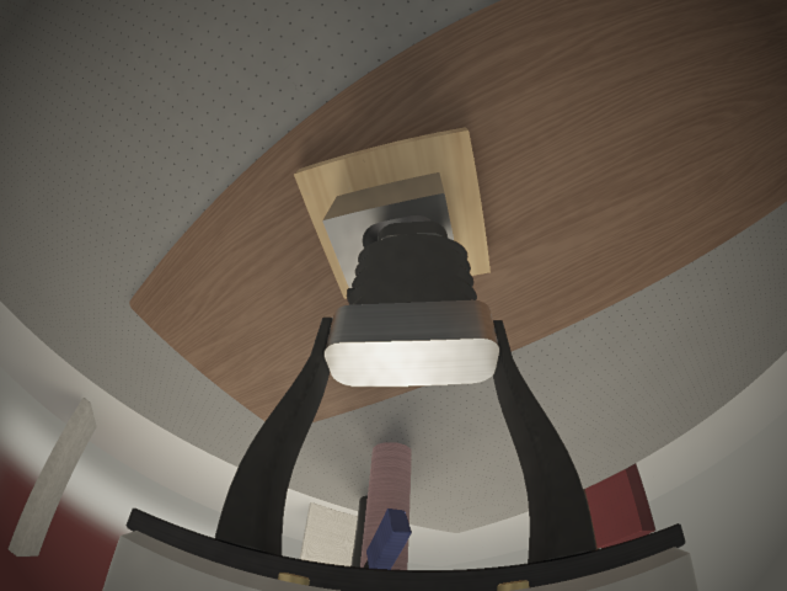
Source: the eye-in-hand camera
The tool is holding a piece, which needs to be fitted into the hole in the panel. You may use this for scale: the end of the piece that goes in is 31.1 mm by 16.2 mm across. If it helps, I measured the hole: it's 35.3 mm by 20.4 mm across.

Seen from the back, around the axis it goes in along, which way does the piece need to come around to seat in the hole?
Counterclockwise
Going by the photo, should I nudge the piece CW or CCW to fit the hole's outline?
Nudge it 10° CCW.
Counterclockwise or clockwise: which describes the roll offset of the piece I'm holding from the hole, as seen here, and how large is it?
Clockwise, 10°.
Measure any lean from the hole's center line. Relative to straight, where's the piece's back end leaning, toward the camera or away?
It's leaning away from the camera.
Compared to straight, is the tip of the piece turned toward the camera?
Yes
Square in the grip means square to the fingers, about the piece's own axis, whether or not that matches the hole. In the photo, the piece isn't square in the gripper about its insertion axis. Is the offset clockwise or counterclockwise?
Counterclockwise
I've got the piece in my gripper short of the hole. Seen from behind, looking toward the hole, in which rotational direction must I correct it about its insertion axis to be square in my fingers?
Clockwise
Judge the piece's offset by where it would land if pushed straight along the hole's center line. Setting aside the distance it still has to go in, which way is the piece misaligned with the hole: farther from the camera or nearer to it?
Nearer
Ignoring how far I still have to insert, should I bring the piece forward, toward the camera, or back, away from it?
I should bring it back.
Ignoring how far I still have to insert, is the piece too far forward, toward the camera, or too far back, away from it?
It's too far forward.
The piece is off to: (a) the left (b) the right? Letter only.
b
